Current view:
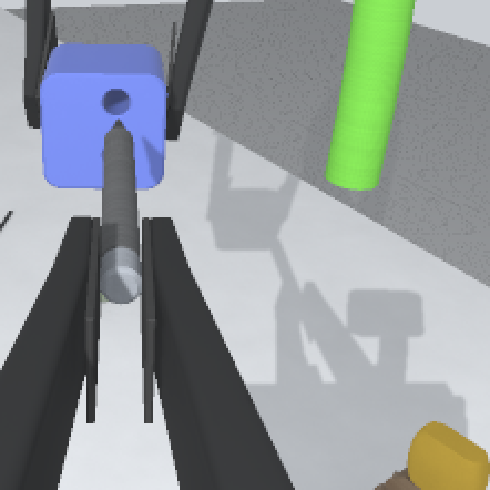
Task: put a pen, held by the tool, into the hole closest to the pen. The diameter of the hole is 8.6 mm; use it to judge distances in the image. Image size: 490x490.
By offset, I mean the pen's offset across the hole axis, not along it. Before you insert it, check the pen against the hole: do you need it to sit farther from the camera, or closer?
Farther
